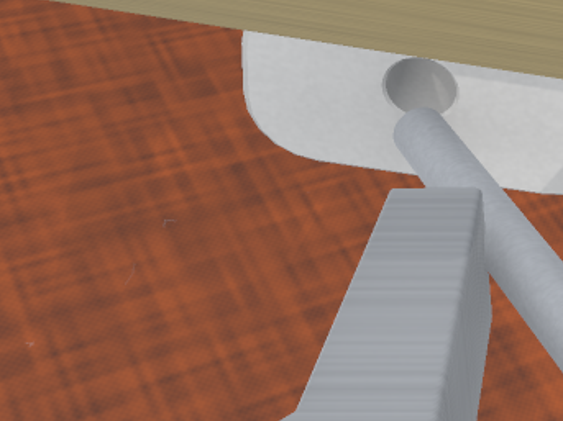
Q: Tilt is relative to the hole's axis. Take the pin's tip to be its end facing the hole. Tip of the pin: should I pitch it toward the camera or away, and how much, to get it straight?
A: Toward, 15°

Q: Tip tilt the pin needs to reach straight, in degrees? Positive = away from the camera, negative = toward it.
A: -15°

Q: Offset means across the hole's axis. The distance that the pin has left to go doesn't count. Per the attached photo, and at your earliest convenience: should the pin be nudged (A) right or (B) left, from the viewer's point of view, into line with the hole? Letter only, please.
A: B

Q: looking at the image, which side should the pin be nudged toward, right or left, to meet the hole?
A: left

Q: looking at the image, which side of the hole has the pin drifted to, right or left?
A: right

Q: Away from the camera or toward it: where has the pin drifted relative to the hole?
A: Away from it

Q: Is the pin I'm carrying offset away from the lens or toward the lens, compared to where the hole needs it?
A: It's offset away from the lens.

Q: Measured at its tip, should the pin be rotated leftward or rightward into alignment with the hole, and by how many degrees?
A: Rightward, 27°

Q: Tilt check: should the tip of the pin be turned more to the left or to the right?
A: right
